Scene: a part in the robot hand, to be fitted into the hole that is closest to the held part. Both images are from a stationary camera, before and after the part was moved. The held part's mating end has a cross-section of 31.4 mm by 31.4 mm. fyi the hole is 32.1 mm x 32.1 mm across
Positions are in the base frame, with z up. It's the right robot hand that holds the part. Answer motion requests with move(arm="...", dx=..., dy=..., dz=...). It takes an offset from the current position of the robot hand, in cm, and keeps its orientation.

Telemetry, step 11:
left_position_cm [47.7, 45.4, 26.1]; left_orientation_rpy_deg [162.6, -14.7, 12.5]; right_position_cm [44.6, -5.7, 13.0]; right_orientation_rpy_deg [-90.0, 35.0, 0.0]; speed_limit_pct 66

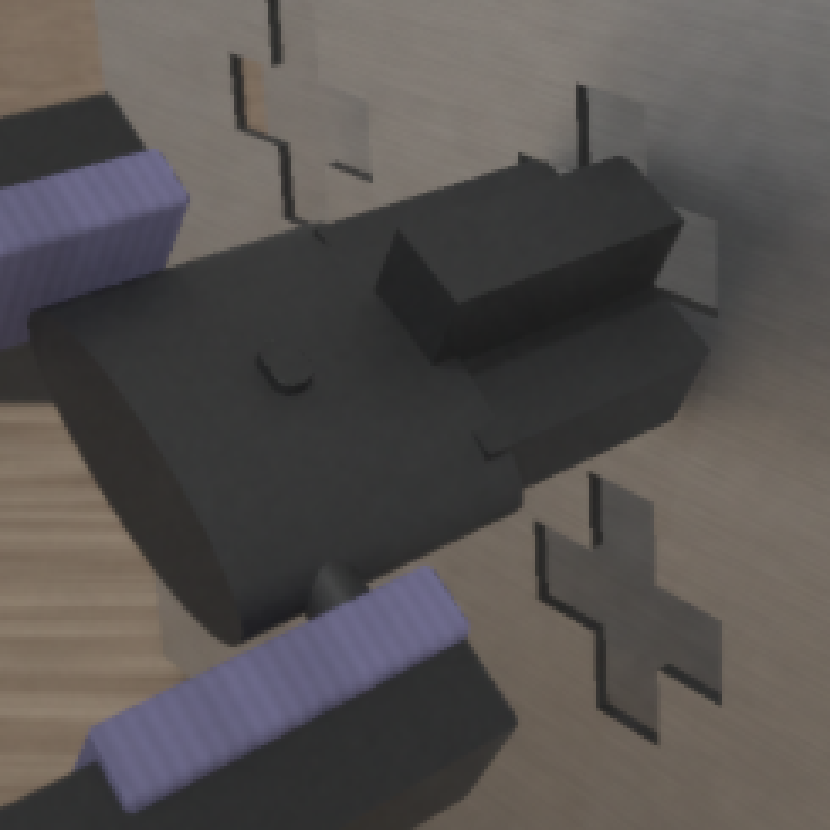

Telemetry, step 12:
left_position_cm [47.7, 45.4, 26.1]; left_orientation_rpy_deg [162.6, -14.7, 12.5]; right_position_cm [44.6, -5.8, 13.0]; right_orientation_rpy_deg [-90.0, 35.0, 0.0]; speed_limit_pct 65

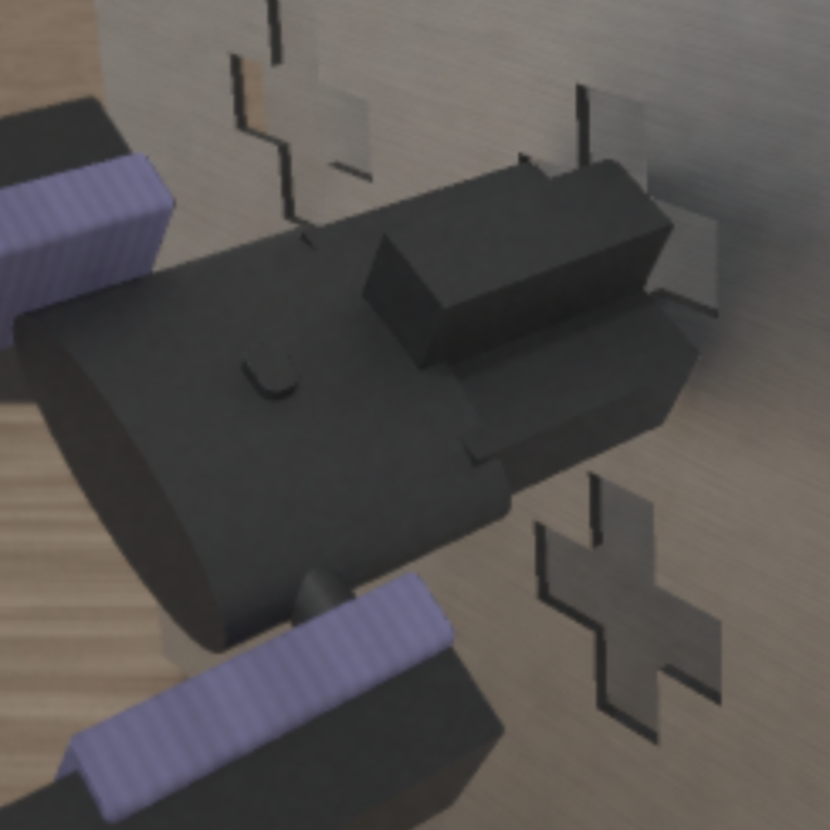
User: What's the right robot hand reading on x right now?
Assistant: 44.6

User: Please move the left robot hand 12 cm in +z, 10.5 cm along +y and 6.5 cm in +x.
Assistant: move(arm="left", dx=6.5, dy=10.5, dz=12.0)
